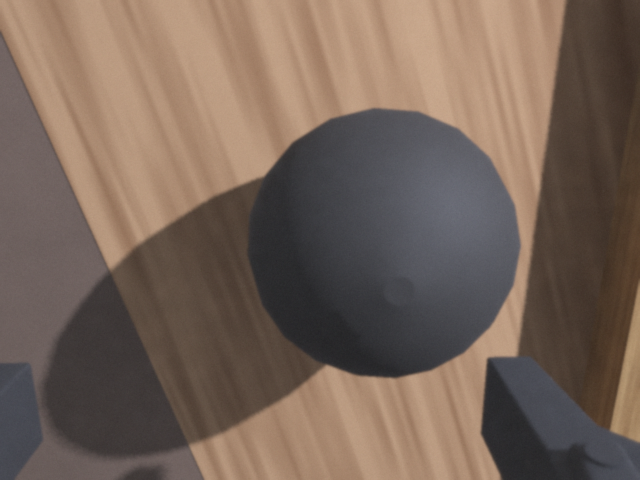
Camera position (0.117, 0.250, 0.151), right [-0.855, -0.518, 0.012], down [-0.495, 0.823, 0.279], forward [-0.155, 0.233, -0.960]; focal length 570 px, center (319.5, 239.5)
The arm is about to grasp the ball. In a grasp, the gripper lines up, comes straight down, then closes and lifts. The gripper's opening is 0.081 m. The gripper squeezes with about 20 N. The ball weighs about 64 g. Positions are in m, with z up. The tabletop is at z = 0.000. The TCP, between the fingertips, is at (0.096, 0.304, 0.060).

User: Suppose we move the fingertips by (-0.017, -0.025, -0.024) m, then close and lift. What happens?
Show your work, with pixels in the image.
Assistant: Open fingertips: (208, 288) and (582, 284)
Their height above the table: 0.036 m
Way in: clear.
The fingers overlap it by 0.023 m from their tips.
Width at the pads: 0.056 m
Once gripped, the pads press on it about 10° from head-on.
Weight: about 64 g
Center of mass: (380, 242), 0.008 m horizontally from the middle of where it's gripped
The pads can hold that.
Answer: It's held firmly, and lifts cleanly.

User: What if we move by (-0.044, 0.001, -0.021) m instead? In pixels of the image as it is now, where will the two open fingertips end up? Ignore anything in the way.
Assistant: (259, 440) and (610, 435)

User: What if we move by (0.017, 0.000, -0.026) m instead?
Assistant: (18, 302) and (386, 297)

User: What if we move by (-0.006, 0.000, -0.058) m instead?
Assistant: (154, 299) and (443, 296)

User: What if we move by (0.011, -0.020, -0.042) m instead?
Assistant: (109, 223) and (444, 220)

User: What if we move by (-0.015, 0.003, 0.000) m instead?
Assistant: (105, 452) and (538, 446)
